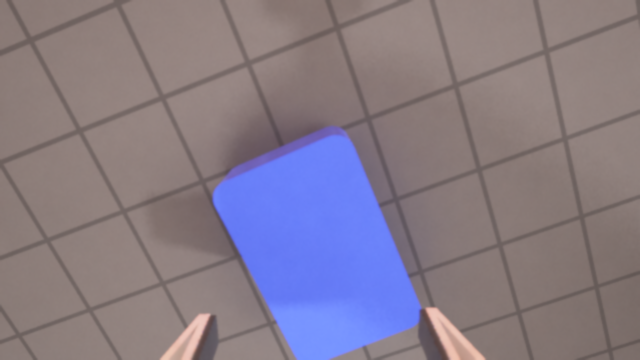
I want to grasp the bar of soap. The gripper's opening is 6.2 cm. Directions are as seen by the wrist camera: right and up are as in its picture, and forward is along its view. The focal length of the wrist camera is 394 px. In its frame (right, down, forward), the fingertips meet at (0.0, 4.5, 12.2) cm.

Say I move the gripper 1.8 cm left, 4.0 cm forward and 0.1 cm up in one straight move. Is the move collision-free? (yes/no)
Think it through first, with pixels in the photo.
Path of the gripper's tip: (318, 325) to (274, 286)
Height above the table: 4.9 cm to 0.9 cm
After 2.8 cm, a finger hits the bar of soap at (371, 307).
Answer: no

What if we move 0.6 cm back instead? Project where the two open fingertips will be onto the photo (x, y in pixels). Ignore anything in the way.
(212, 335) and (423, 329)
